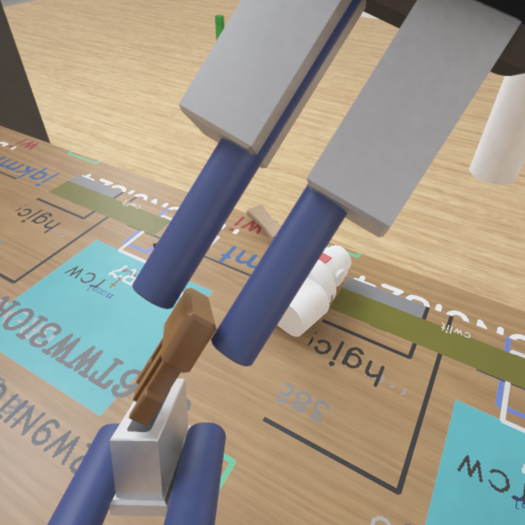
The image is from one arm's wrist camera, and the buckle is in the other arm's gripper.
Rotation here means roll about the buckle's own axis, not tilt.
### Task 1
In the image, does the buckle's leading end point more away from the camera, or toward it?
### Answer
Away
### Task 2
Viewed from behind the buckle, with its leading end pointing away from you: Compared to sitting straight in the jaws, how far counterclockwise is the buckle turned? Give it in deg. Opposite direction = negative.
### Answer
27
